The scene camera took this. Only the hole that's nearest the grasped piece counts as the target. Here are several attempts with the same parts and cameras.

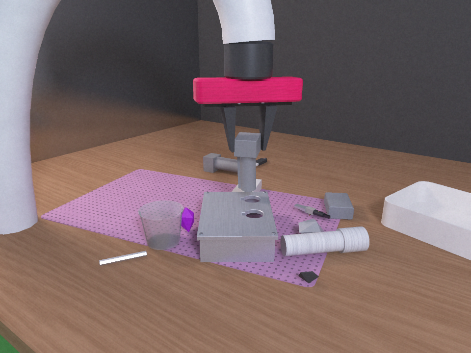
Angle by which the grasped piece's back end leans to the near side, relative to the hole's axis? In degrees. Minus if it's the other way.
6.4

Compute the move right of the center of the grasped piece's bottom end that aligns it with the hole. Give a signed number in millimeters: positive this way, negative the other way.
5.9
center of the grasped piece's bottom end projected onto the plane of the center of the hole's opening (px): x=248, y=197

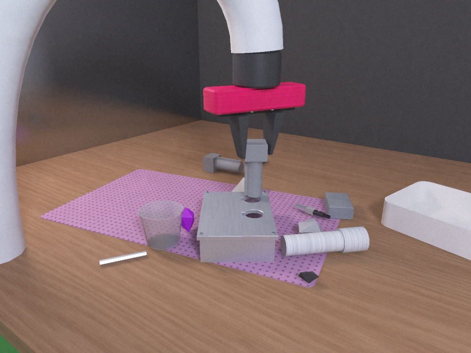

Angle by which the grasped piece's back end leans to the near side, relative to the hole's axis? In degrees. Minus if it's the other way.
0.0

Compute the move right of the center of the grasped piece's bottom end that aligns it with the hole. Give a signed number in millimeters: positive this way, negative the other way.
-3.5
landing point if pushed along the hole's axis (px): x=254, y=197

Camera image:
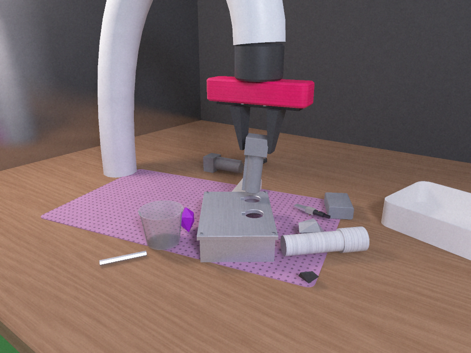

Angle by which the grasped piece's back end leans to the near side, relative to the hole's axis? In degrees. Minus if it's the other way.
-1.9

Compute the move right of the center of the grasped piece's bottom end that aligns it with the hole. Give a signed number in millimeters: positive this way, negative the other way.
0.5
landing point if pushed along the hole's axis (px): x=251, y=199

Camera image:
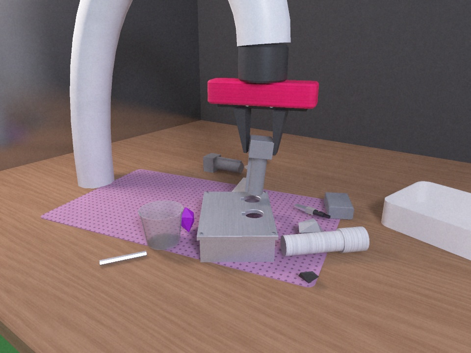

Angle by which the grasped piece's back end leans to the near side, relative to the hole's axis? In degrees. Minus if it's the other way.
-0.5

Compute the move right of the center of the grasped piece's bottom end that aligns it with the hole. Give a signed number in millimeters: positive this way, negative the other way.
-4.3
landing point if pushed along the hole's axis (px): x=254, y=200

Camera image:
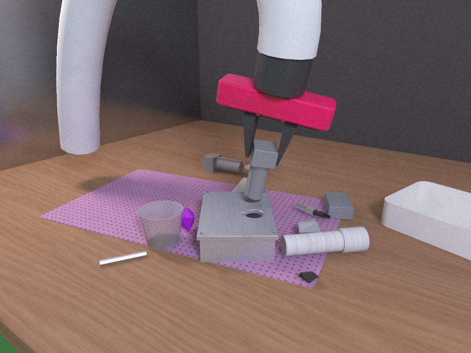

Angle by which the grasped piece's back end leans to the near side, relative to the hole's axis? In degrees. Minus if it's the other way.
11.6

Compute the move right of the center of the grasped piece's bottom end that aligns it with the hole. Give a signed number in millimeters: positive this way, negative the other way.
-3.6
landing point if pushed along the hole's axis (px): x=254, y=202

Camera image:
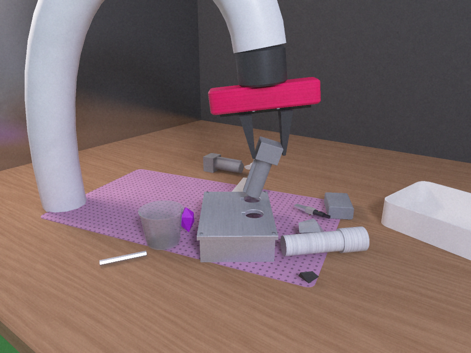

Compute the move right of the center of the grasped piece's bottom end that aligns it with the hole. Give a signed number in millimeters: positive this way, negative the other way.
-0.4
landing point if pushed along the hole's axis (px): x=252, y=201
